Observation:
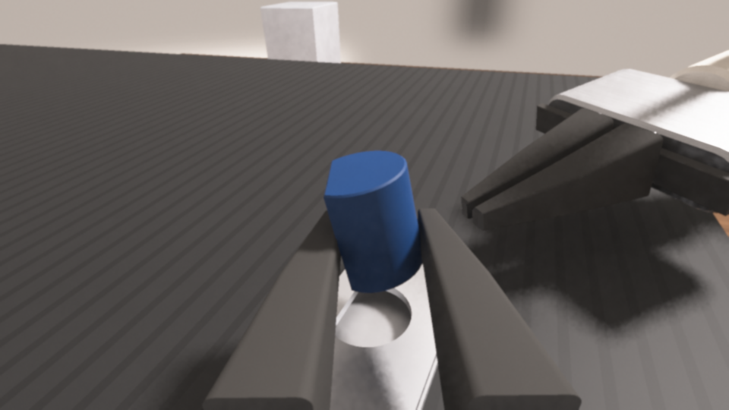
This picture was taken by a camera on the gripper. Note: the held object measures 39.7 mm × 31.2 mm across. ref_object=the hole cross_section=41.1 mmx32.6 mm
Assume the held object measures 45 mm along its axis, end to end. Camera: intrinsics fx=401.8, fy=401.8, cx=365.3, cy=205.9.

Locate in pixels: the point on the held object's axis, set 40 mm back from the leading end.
x=358, y=182
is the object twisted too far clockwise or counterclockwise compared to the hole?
counterclockwise
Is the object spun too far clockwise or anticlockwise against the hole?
anticlockwise
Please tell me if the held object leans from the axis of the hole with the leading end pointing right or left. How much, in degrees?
right, 11°
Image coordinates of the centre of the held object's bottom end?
x=378, y=263
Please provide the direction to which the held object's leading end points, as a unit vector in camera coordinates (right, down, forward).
[0.21, 0.86, 0.47]
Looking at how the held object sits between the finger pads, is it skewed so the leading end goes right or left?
right
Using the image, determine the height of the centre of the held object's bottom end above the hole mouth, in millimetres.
28.2 mm
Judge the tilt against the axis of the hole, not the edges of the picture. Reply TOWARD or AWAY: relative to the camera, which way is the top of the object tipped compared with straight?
AWAY
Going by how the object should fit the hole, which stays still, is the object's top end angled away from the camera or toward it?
The top end is angled 3 degrees away from the camera.
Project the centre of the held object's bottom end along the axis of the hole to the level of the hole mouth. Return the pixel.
x=379, y=309
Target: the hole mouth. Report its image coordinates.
x=368, y=311
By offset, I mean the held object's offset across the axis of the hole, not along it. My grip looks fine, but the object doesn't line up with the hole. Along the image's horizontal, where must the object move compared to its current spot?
To the left of it.
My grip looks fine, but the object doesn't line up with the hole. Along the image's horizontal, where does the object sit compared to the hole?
To the right of it.
